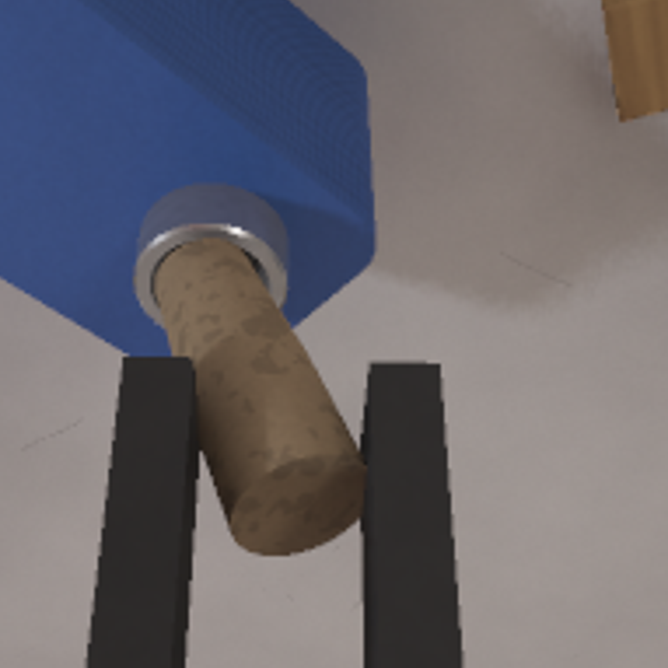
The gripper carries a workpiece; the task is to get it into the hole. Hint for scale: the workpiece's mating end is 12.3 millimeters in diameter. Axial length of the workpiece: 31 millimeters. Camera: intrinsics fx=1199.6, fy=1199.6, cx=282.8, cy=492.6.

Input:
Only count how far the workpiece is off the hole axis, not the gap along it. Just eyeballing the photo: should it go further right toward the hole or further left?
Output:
It should go further right.
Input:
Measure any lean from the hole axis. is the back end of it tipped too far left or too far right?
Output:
right
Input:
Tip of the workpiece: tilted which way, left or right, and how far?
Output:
19.3° to the left
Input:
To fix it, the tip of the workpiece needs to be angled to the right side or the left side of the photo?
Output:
It needs to be angled to the right side.
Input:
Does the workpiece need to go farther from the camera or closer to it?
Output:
Farther from the camera, by 5.9 mm.
